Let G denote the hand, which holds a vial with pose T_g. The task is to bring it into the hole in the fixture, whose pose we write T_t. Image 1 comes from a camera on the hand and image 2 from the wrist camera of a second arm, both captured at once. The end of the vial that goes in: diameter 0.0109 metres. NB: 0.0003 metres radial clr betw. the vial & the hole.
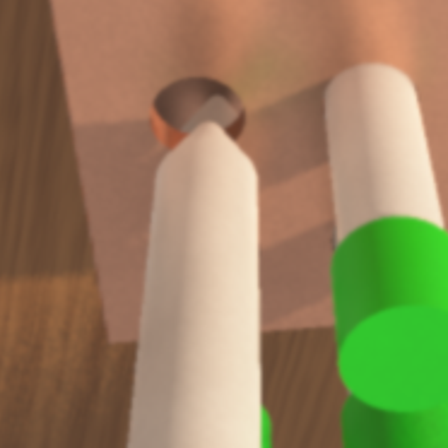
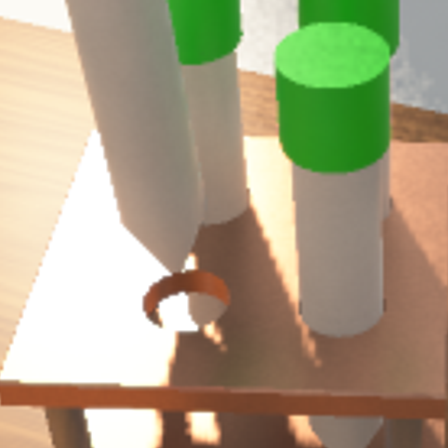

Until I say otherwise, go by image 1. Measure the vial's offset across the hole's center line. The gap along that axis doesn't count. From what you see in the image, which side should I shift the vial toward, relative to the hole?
The left
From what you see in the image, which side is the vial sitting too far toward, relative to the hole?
The right
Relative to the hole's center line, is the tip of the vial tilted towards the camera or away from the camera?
away
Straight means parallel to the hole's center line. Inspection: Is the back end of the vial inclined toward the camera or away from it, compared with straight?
The back end is inclined 3° toward the camera.
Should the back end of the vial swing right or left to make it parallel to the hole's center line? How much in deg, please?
0 degrees
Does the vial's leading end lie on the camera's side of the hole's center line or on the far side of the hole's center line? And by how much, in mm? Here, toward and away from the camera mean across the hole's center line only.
camera's side, 1.3 mm
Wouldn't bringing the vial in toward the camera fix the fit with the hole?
No
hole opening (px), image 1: (197, 117)
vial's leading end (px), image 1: (208, 132)
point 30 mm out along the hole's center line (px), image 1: (189, 298)
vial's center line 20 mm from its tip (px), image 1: (203, 242)
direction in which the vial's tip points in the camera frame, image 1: [-0.03, -0.39, 0.92]
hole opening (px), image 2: (185, 300)
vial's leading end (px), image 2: (175, 266)
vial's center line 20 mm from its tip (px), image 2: (148, 146)
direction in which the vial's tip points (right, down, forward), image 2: [0.03, 0.78, 0.62]
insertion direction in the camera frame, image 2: [-0.03, 0.78, 0.62]
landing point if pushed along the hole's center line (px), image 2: (179, 291)
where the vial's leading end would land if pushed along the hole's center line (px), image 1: (209, 108)
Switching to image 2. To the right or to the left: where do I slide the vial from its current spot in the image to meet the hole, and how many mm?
To the right, 0.7 mm
